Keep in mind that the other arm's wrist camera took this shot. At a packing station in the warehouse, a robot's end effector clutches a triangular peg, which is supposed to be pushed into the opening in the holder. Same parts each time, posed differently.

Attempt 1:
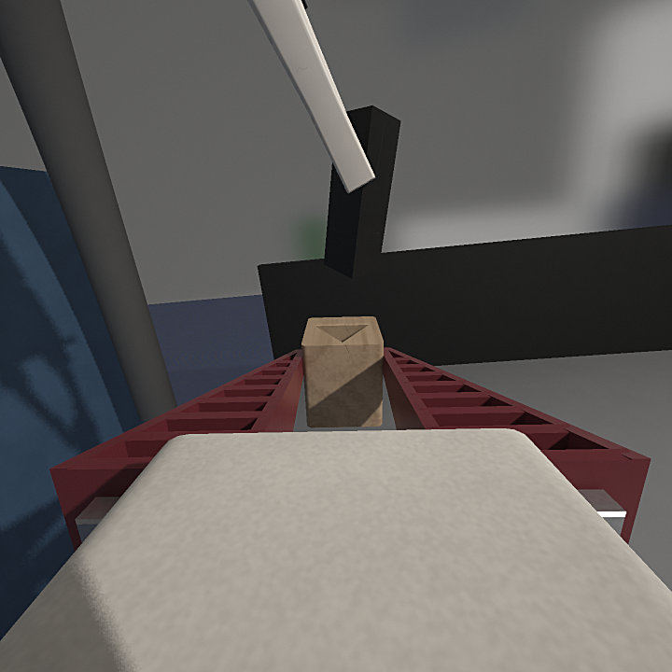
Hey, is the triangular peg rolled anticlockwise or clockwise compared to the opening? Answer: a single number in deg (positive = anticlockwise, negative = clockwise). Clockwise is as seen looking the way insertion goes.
-1
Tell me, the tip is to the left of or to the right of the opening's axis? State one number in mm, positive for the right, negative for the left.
5
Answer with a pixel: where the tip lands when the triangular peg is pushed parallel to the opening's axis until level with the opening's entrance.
(352, 327)

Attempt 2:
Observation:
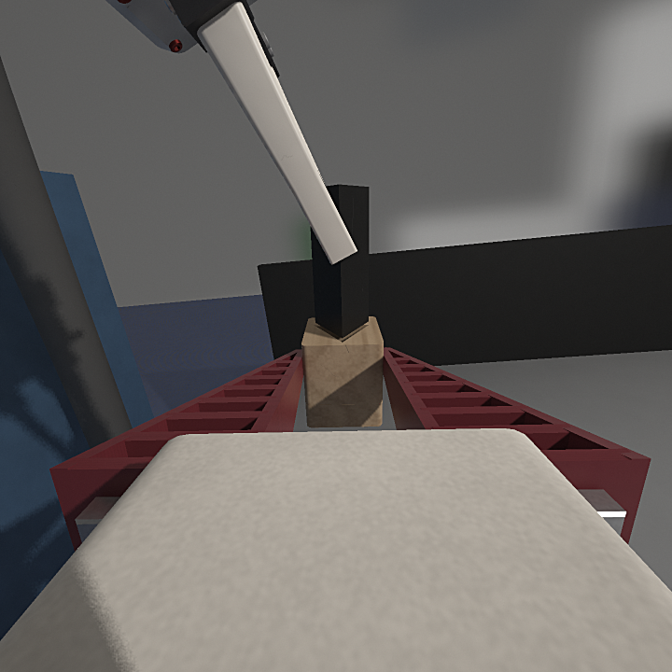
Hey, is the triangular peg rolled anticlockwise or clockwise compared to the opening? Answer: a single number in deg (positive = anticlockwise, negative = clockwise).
0
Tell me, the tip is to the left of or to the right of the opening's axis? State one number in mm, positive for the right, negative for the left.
0
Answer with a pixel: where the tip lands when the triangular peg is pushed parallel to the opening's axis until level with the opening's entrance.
(342, 329)

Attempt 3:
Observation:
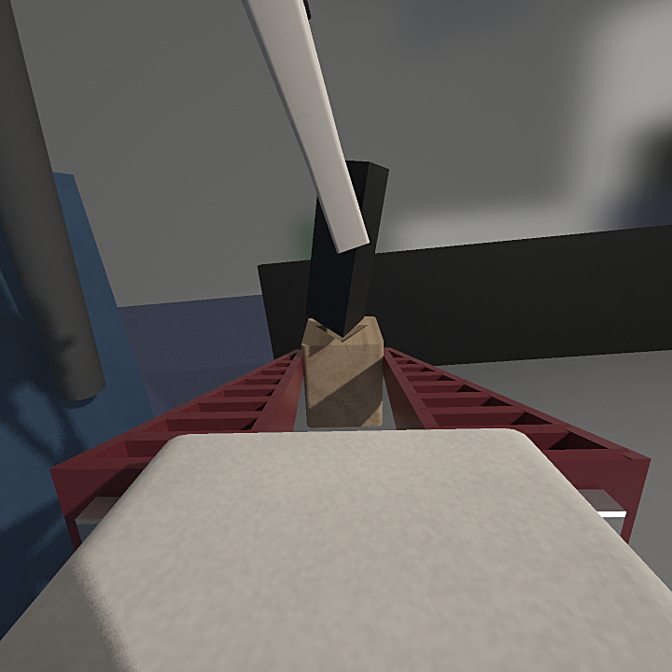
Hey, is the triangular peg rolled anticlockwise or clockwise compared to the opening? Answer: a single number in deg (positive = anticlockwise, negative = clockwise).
9
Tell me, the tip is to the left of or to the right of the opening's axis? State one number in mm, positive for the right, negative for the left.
-2
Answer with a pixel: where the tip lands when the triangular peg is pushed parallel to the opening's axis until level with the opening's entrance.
(337, 341)

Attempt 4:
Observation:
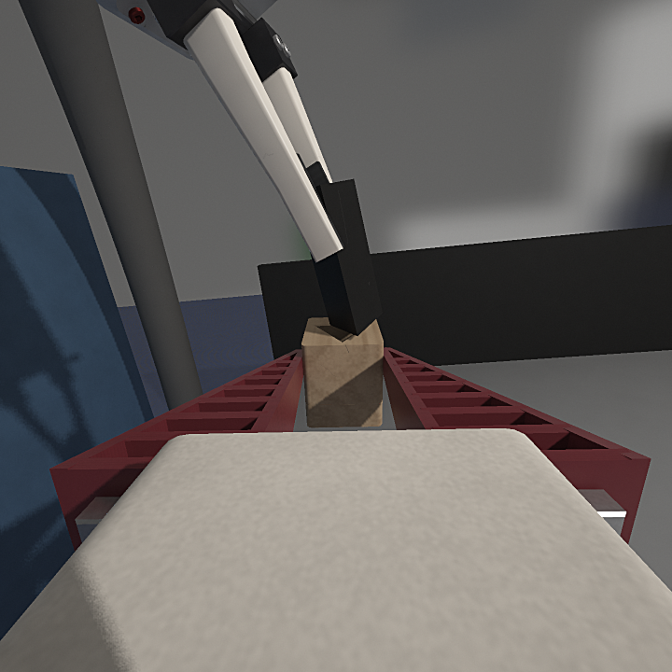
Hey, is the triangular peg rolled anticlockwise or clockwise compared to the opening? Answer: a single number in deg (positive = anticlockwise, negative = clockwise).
-1
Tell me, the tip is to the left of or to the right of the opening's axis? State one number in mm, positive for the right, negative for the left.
7
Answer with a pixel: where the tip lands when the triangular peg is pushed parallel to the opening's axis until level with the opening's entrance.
(356, 330)

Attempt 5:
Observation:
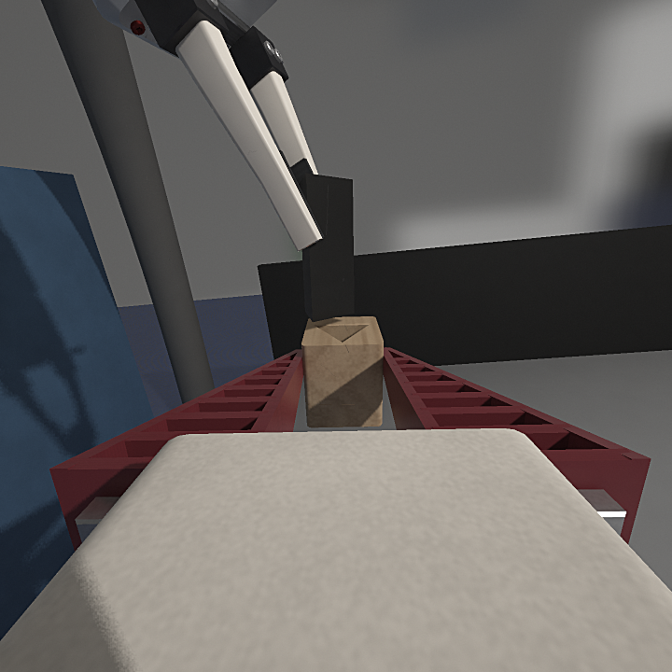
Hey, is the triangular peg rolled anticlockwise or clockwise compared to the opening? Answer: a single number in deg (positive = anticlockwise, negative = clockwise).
-17
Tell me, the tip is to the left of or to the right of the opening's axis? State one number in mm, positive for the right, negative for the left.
-8
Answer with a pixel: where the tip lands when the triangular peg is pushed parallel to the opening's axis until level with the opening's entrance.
(324, 325)

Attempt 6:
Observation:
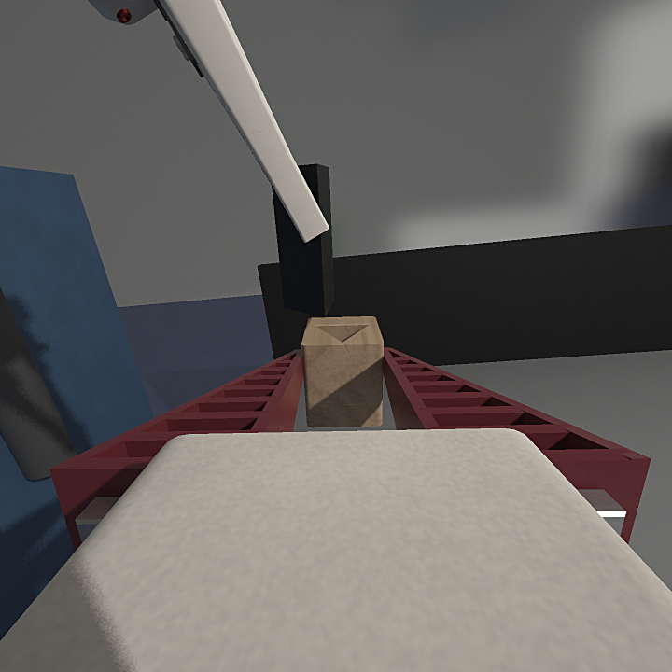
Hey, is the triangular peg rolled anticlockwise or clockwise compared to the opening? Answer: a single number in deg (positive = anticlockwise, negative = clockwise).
21
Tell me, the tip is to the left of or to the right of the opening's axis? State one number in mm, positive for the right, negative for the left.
-12
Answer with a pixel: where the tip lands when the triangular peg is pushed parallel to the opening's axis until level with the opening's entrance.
(315, 326)

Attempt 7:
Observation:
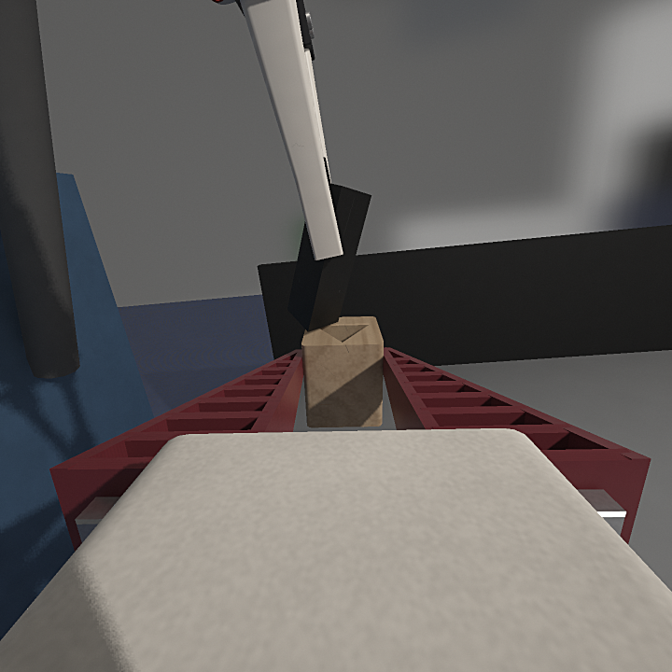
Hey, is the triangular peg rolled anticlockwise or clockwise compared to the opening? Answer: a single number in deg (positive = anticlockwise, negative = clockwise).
-1
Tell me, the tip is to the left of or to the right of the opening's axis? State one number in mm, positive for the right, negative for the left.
-14
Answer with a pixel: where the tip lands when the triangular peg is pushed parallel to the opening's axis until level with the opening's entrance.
(311, 327)

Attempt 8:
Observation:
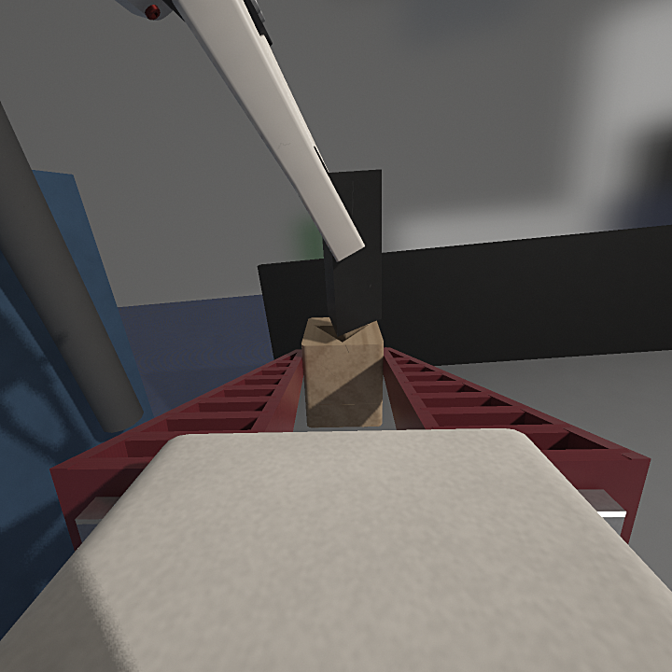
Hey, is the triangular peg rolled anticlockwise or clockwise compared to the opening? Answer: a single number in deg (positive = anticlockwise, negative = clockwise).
-20
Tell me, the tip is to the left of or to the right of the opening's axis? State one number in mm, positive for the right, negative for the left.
3
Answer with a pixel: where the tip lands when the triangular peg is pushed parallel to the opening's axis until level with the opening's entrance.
(349, 334)
